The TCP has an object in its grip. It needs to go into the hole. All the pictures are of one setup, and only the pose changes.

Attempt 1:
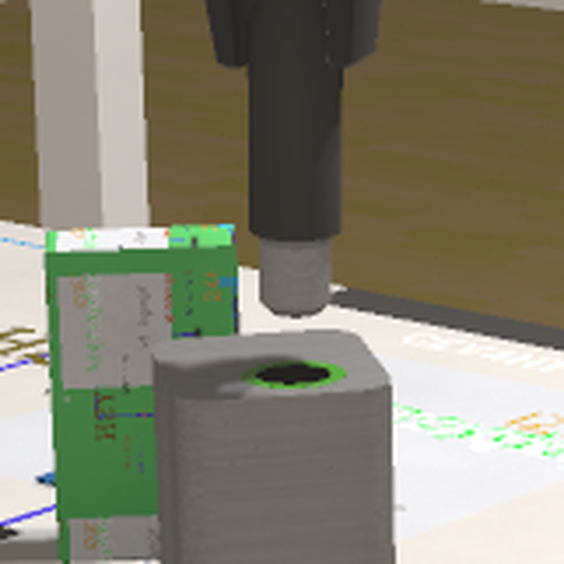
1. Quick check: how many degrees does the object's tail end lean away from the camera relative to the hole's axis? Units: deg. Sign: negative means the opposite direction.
-3
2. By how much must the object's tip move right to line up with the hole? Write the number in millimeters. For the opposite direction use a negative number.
-1
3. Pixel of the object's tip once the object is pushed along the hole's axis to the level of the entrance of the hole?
(297, 360)
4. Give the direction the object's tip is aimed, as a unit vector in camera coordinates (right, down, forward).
[-0.01, 0.95, 0.31]
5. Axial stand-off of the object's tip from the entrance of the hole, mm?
9 mm

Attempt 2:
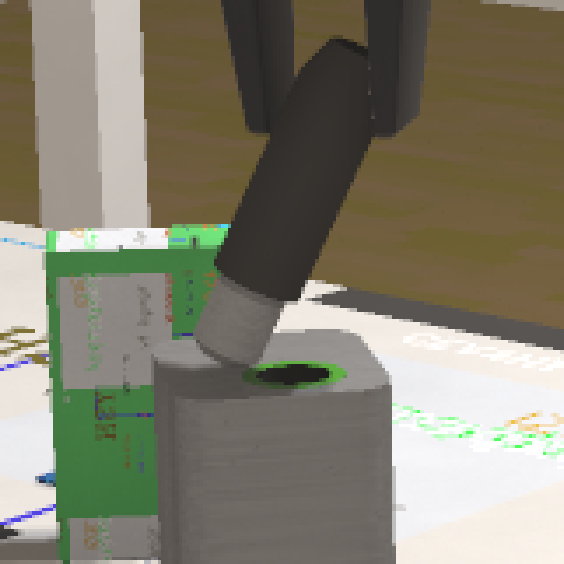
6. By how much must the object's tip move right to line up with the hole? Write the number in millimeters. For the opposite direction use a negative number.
12
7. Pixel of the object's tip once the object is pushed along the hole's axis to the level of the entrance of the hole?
(222, 373)
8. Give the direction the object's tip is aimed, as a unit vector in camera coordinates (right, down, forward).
[-0.42, 0.88, 0.23]
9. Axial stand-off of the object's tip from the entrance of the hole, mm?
3 mm

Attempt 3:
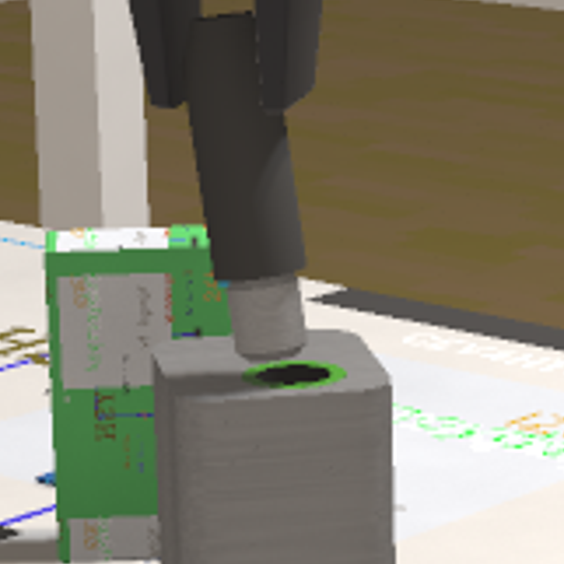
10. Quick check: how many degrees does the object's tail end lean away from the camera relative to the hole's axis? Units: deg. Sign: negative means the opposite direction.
6
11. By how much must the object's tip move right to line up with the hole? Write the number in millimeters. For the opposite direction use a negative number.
3
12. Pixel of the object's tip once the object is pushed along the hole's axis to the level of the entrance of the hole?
(274, 379)
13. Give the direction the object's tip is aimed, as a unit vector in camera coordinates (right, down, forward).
[0.14, 0.98, 0.17]
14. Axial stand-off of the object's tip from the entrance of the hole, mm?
4 mm

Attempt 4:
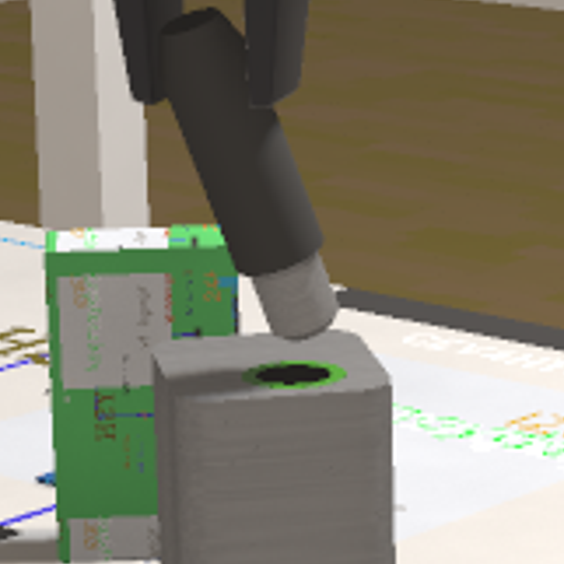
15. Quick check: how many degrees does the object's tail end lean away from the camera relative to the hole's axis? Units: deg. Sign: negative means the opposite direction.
-8
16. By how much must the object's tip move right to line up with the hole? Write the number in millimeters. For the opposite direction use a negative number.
-3
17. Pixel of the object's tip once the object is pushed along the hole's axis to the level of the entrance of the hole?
(310, 369)
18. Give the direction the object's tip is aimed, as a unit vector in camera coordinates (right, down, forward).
[0.32, 0.87, 0.39]
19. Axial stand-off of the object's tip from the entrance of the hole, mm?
7 mm
